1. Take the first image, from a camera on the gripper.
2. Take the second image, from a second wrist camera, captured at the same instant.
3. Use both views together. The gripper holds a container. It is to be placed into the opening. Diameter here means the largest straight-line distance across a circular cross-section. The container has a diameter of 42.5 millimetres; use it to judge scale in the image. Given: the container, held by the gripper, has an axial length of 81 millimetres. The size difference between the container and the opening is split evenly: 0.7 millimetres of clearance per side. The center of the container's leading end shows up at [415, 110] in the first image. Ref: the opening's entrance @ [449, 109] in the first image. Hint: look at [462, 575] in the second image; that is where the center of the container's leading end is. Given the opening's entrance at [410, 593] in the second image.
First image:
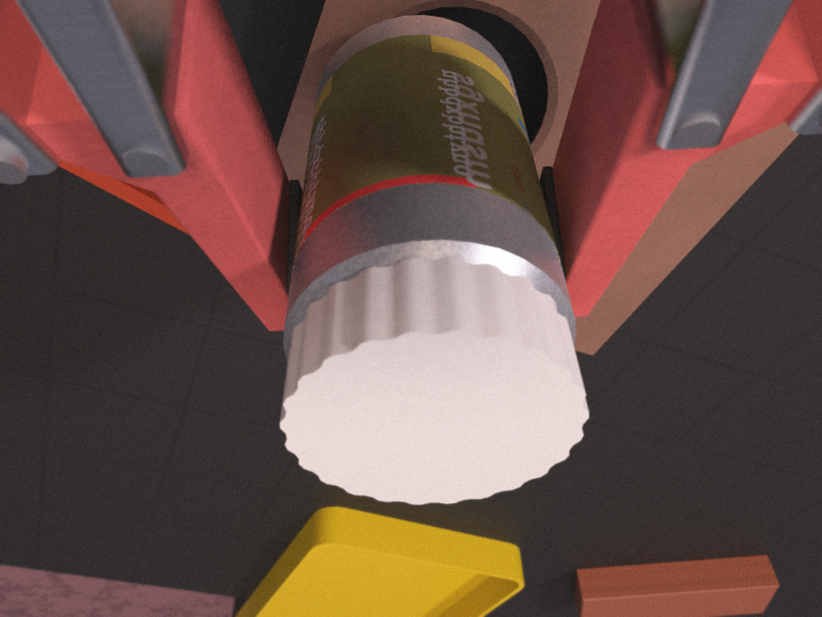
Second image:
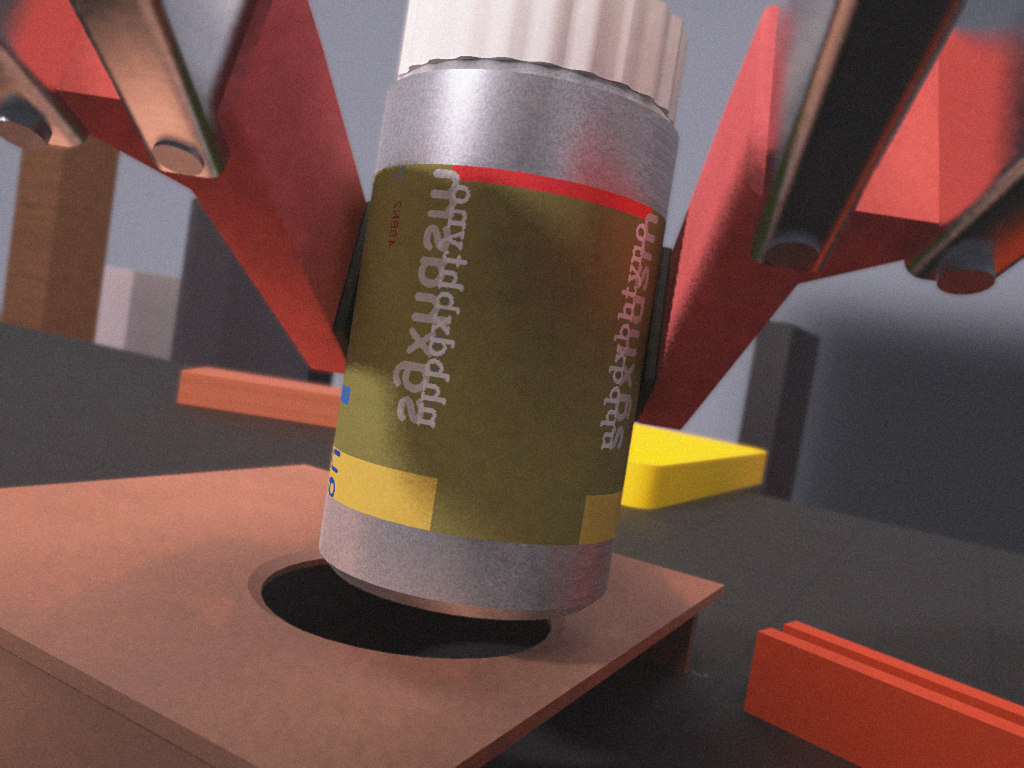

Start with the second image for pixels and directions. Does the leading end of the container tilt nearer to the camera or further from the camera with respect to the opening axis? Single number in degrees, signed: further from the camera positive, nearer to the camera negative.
-1
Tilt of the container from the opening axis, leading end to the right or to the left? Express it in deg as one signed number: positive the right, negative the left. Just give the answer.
0
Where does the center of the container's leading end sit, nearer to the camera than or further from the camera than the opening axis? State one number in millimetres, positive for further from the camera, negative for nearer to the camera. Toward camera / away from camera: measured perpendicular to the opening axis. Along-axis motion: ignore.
-4
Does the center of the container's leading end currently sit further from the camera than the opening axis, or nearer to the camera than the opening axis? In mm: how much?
Nearer, 4 mm
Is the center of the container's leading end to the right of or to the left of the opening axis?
Right
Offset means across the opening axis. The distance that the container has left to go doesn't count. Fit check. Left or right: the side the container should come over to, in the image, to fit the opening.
Left
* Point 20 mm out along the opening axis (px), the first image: [455, 158]
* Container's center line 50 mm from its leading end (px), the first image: [425, 270]
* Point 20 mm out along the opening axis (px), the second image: [430, 465]
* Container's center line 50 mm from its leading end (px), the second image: [514, 239]
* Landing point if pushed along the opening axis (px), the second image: [456, 608]
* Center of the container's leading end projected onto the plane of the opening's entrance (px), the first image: [415, 98]
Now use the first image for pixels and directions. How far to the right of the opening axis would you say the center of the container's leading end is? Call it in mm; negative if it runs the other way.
-7
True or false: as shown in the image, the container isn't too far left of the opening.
False
